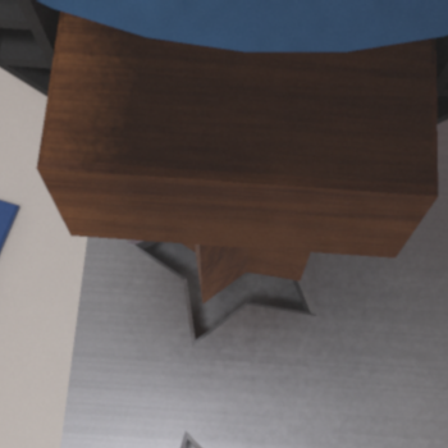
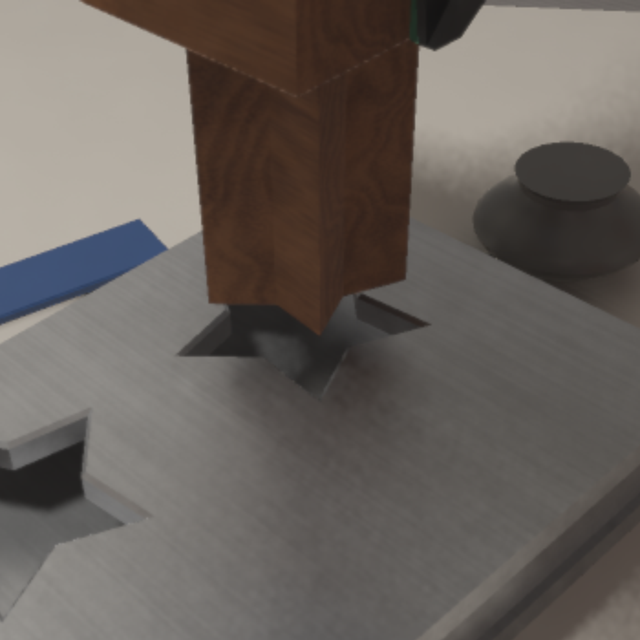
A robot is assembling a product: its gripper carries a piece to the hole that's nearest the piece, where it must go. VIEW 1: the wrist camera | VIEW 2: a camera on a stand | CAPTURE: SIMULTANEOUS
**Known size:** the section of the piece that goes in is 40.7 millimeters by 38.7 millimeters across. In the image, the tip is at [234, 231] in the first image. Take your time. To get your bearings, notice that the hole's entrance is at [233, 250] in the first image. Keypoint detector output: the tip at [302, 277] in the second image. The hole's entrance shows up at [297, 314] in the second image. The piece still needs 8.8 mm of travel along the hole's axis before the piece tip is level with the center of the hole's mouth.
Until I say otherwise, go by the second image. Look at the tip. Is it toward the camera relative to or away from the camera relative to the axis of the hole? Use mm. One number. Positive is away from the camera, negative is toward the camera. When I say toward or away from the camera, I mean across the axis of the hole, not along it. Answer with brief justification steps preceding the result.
The second image: tip at [302, 277], hole at [297, 314]
The first image: tip at [234, 231], hole at [233, 250]
Let g be the gap along the axis, d the offset away from the second image's camera, and s the offset to the right in the second image
s ≈ 1.3 mm
In the second image it looks 7.7 mm out along the axis: 0.79 g + 0.61 d = 7.7
In the first image it looks 0.0 mm across the axis (right is positive): -0.71 d + 0.7 s = 0.0
Solving: g = 8.8 mm, d = 1.3 mm
Answer: +1.3

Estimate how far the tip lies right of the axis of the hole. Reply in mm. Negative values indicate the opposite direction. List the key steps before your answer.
Tip at [302, 277], hole at [297, 314]
Gap along the axis ≈ 8.8 mm
Pushed straight in, it lands at [303, 311]
Its miss has a component of 6.1 px right
Scale that way ≈ 4.68 px/mm
Offset = 6.1 / 4.68 = 1.3 mm
Answer: +1.3

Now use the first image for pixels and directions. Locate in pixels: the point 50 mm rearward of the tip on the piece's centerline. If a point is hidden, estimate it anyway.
[241, 133]

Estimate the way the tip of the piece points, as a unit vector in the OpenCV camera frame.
[-0.03, 0.28, 0.96]

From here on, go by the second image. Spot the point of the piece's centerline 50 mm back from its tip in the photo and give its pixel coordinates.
[298, 47]

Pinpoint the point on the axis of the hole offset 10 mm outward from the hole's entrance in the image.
[296, 276]

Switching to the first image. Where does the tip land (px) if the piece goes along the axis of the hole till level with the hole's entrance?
[233, 244]
